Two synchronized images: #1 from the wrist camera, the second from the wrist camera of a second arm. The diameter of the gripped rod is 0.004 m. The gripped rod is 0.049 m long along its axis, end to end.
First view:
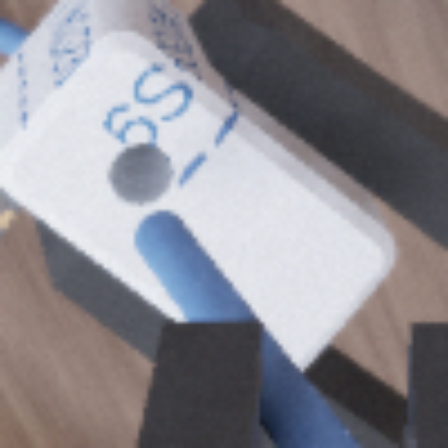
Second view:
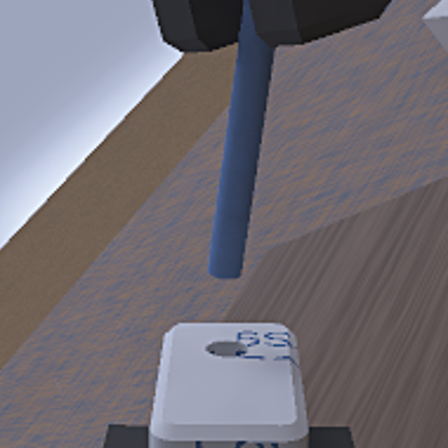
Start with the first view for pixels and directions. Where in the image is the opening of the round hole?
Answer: x=141, y=175
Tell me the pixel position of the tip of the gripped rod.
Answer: x=160, y=235
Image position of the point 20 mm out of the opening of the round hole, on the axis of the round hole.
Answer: x=160, y=271
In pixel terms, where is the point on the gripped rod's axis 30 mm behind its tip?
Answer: x=288, y=408
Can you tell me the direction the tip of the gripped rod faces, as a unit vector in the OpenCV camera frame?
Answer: [-0.37, -0.18, 0.91]
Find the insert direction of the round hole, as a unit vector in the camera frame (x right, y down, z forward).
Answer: [-0.18, -0.17, 0.97]
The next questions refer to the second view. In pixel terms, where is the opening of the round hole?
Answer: x=227, y=348
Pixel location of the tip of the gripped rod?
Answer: x=224, y=271
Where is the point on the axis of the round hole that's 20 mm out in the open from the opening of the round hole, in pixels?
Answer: x=229, y=185
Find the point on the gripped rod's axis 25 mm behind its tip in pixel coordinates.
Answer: x=253, y=67
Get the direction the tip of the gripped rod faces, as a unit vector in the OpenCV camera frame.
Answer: [-0.13, 0.92, 0.36]
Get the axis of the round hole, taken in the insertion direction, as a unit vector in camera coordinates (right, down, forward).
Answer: [-0.01, 0.98, 0.21]
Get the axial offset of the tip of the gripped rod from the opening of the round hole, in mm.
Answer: 10 mm
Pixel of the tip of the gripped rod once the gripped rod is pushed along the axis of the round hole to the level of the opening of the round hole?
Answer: x=223, y=352
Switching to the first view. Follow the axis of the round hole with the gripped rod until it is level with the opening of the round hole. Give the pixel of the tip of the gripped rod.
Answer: x=150, y=189
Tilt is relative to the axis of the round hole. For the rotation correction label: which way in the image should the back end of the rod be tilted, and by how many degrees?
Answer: Left, 11°
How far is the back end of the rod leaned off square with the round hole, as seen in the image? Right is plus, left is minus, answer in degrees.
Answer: 11°
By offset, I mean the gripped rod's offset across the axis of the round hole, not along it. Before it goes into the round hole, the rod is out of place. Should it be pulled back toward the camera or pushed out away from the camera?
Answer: Pulled back
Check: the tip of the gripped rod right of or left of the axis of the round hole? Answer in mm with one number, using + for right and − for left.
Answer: 0
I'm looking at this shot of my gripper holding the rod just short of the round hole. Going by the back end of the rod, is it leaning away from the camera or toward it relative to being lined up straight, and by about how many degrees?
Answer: Away from the camera, 3°
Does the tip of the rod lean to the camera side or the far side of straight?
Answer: It leans to the camera side, by 3°.
